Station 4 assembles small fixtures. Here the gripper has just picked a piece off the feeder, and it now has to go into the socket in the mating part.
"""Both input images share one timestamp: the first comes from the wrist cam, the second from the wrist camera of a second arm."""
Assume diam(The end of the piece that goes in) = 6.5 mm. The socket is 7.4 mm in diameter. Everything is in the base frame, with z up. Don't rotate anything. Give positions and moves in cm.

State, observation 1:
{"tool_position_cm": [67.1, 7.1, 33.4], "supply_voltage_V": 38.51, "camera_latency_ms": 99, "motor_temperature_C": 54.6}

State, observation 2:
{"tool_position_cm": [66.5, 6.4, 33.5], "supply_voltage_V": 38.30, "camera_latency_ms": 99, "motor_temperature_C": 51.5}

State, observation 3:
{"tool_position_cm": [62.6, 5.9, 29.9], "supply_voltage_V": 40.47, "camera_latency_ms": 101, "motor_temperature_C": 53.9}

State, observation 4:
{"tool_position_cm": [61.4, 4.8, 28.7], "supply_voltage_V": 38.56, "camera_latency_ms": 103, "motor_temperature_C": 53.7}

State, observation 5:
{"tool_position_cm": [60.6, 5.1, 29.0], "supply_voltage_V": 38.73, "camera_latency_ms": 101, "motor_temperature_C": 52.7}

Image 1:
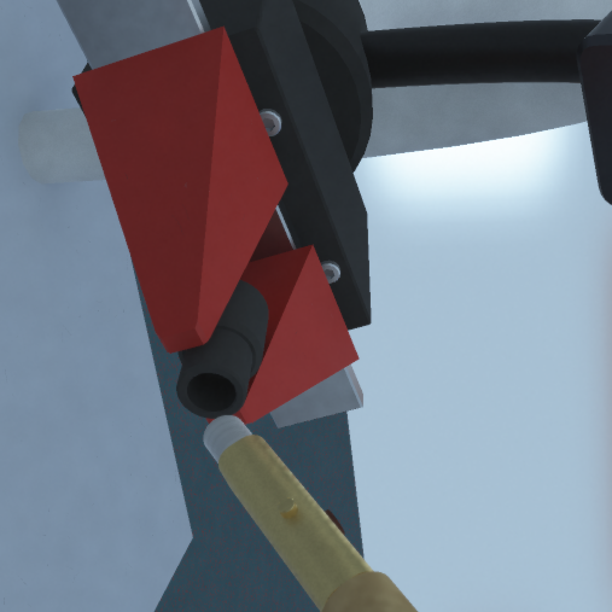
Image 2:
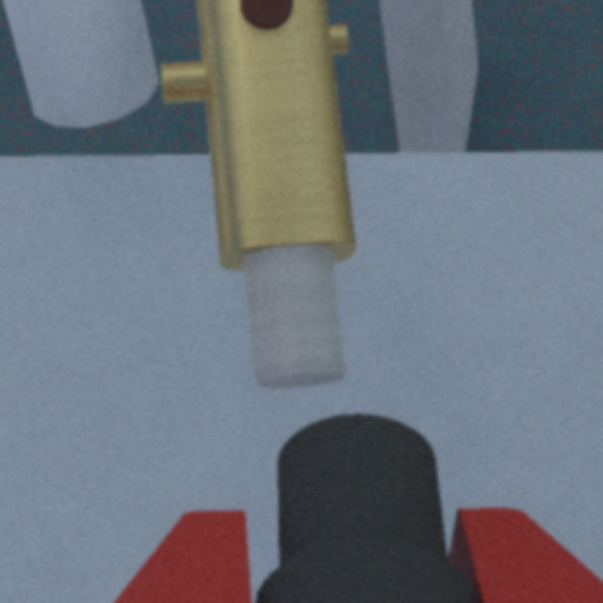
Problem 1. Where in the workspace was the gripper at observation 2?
[66.5, 6.4, 33.5]
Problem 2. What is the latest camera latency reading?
101 ms
